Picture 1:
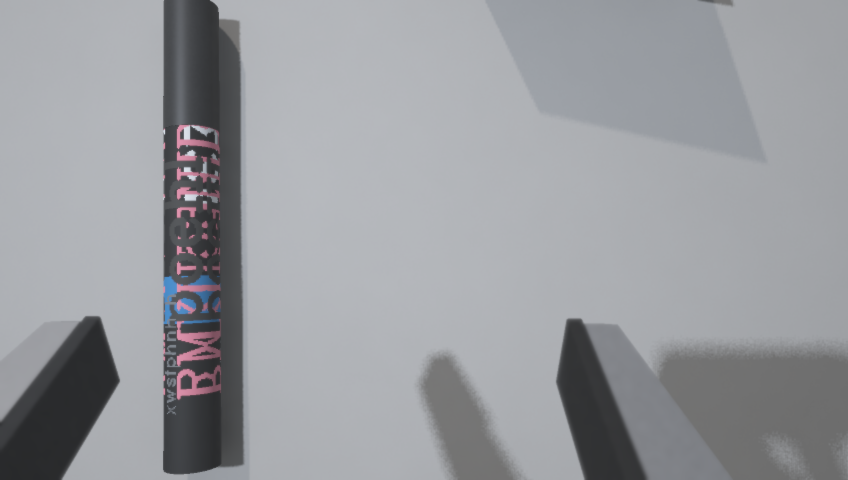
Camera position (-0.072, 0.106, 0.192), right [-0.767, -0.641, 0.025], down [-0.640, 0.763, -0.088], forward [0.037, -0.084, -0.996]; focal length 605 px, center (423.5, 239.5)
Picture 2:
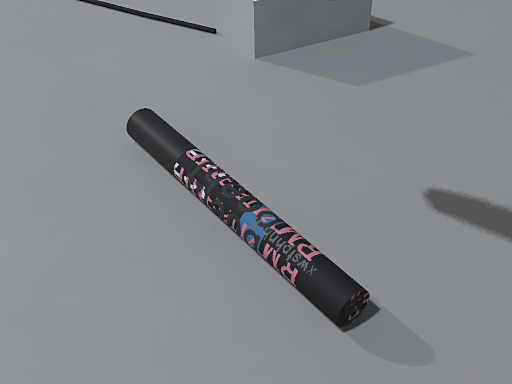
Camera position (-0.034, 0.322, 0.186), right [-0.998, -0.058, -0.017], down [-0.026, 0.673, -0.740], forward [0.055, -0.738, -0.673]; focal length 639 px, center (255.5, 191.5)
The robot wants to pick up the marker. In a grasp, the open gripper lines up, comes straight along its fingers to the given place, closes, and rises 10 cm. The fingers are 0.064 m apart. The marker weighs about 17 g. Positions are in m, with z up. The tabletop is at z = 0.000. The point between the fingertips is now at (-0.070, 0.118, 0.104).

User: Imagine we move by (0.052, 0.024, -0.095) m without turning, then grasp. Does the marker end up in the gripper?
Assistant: Yes

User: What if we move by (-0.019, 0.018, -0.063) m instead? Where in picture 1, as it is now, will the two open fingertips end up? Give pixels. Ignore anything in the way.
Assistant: (247, 435) and (510, 435)
